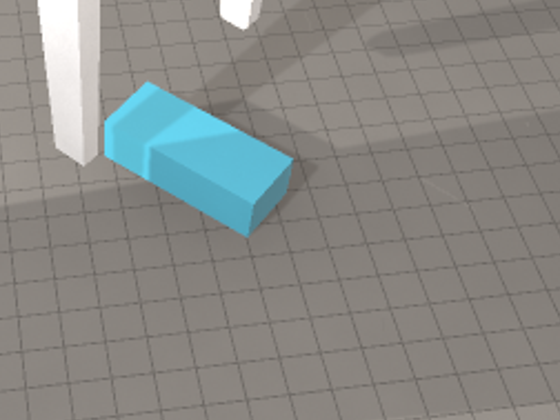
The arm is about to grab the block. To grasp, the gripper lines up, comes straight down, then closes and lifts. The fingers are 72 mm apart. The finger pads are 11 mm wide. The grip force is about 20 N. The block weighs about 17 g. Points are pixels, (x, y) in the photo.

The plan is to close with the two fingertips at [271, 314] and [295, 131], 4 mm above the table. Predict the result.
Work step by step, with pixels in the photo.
Way in: clear.
The fingers overlap it by 12 mm from their tips.
They meet a corner or a slope.
That's too steep for friction to hold.
Answer: It slips out as the fingers close.
